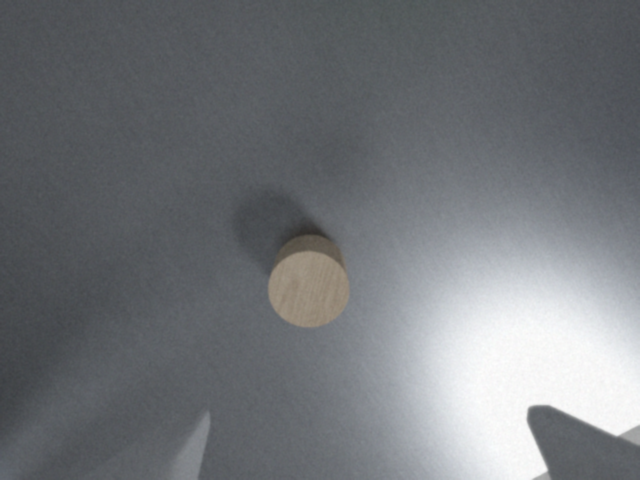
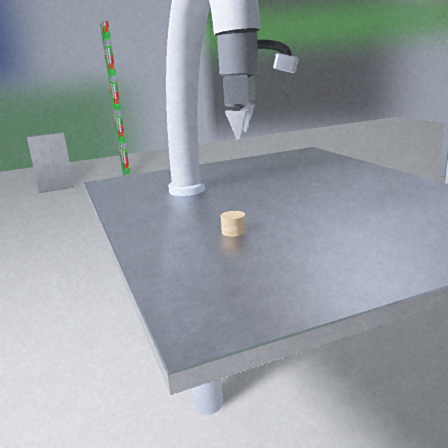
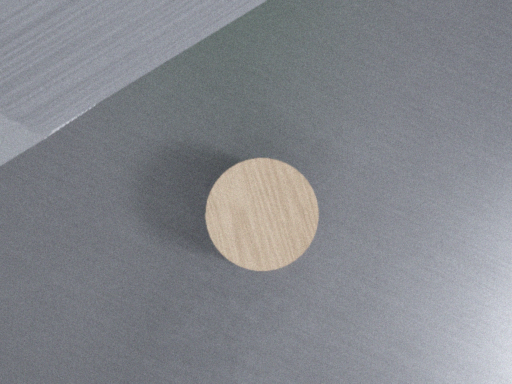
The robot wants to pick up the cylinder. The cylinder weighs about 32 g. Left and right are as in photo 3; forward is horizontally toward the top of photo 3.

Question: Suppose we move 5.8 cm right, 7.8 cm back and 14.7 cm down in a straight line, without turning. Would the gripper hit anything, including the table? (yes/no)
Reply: no
